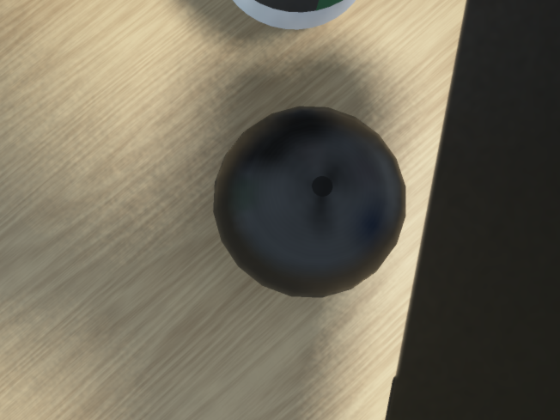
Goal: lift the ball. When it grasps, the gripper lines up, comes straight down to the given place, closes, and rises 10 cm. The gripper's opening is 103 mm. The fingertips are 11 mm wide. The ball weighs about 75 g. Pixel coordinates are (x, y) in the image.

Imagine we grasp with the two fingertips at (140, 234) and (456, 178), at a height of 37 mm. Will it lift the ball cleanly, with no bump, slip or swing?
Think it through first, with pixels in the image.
Way in: clear.
The fingers overlap it by 25 mm from their tips.
Width at the pads: 59 mm
Once gripped, the pads press on it about 10° from head-on.
Weight: about 75 g
Center of mass: (307, 201), 2 mm horizontally from the middle of where it's gripped
The pads can hold that.
Answer: Yes.
